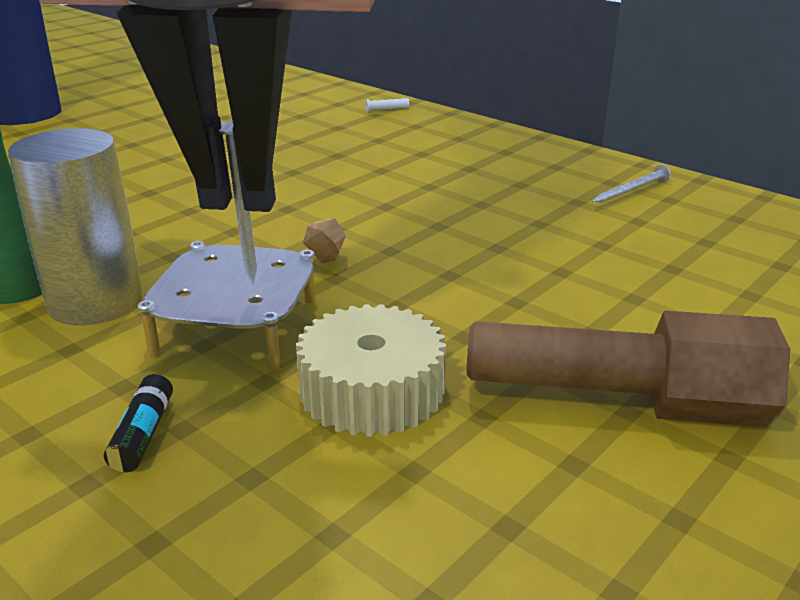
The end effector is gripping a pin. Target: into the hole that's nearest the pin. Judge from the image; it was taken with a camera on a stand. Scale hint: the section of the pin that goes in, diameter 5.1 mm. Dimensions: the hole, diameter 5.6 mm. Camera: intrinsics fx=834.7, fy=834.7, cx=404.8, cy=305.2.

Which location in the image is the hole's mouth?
[255, 299]
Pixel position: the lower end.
[253, 284]
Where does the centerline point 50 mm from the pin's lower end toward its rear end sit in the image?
[237, 168]
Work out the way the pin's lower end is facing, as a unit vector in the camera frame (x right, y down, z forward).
[0.02, 0.85, 0.52]
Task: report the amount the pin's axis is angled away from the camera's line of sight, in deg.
61°
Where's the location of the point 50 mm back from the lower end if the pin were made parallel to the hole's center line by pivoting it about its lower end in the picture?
[241, 167]
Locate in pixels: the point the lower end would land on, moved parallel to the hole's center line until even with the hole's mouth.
[254, 300]
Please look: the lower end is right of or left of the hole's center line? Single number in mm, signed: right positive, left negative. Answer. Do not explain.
-0.4
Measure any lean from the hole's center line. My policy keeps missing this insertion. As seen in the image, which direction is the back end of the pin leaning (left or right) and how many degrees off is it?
Left, 2 degrees
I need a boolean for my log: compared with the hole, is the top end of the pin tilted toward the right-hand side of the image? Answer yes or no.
no
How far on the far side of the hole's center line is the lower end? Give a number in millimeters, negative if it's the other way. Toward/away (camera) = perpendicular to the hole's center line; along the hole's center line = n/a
-1.0
